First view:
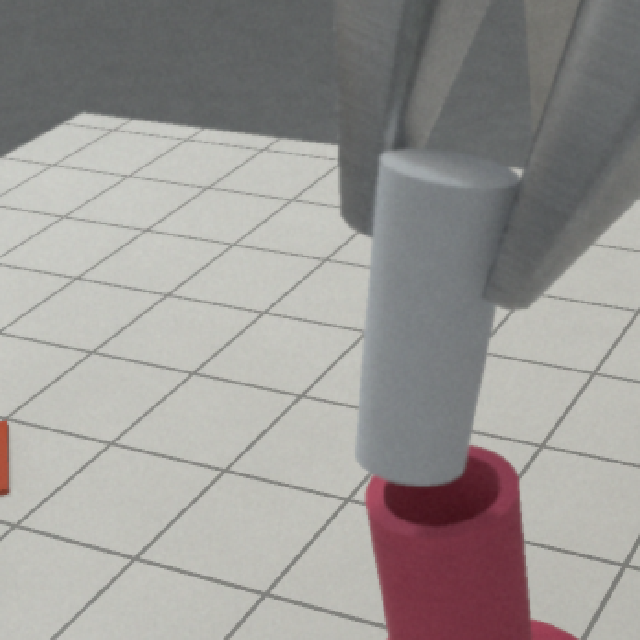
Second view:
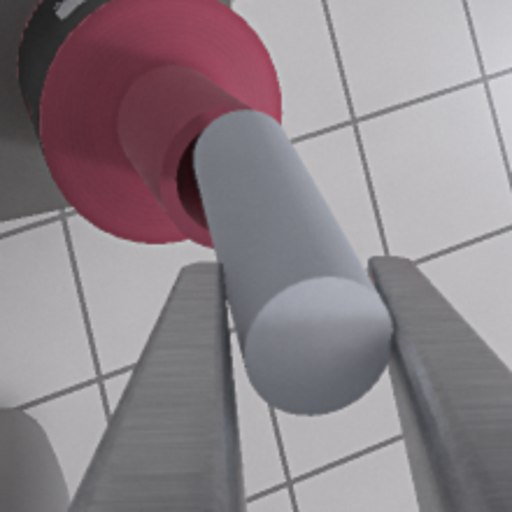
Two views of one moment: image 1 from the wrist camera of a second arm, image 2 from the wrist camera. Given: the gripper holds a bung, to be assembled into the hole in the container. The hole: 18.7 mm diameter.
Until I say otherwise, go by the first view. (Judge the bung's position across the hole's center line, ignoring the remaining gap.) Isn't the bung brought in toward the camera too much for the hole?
Yes

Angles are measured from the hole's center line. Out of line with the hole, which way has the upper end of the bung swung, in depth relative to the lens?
Away from the lens

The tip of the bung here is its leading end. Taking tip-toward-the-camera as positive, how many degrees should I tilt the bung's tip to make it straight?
-8.7 degrees

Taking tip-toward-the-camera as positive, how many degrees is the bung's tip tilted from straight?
8.7 degrees

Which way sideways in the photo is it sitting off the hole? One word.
left

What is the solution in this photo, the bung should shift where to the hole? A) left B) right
B

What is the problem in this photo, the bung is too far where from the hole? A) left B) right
A

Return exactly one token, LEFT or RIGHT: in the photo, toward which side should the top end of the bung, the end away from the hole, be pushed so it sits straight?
LEFT

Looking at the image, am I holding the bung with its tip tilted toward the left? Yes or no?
Yes
